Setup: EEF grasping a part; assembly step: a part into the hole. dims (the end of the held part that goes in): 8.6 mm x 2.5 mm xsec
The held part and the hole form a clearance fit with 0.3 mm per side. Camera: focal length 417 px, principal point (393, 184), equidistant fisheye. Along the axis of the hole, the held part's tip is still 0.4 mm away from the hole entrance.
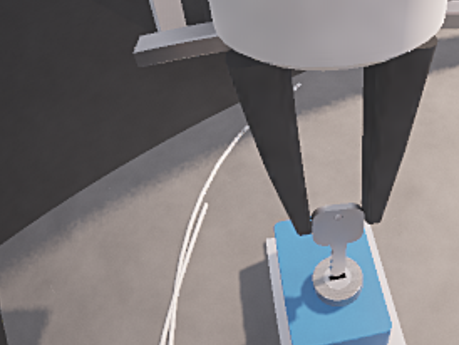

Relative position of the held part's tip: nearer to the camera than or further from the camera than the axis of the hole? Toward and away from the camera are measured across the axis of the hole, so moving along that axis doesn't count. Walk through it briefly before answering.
Tip at (336, 274), hole at (337, 277)
Gap along the axis ≈ 0.4 mm
Pushed straight in, it lands at (336, 274)
Its miss has a component of 2.7 px further from the camera
Scale that way ≈ 1.68 px/mm
Offset = 2.7 / 1.68 = 1.6 mm
So: further
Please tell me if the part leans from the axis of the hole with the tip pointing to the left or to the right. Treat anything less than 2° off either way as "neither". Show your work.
Tip at (336, 274)
50 mm back along its center line: (338, 209)
If it were straight, that would be at (332, 222)
The difference has a component of 7.4 px to the right
At about 2.28 px/mm, that's 7.4 / 2.28 = 3.2 mm
Its top leans asin(3.2 / 50) = 4° that way, so its tip points to the left
So: left
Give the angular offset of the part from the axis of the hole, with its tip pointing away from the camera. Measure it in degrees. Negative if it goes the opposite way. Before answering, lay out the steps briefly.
If it were straight, the part would be seen about 26° from end-on
It's seen about 35° from end-on
Its top leans 35 - 26 = 9° further from the camera, so its tip points nearer to the camera
So: -9
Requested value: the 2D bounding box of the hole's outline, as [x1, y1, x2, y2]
[328, 272, 346, 281]
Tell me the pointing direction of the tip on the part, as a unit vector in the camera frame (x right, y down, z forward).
[-0.11, 0.73, 0.67]
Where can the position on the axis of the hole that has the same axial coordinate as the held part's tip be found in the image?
(337, 276)
